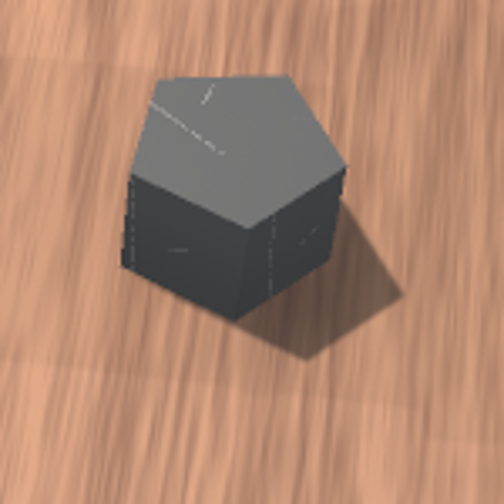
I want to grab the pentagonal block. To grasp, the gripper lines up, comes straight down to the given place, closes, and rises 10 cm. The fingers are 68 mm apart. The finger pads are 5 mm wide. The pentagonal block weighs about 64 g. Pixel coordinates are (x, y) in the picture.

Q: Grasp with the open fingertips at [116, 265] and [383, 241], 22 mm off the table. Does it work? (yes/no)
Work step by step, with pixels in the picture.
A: Way in: clear.
The fingers overlap it by 14 mm from their tips.
They only catch its edge, so the first finger pushes it aside.
Answer: no
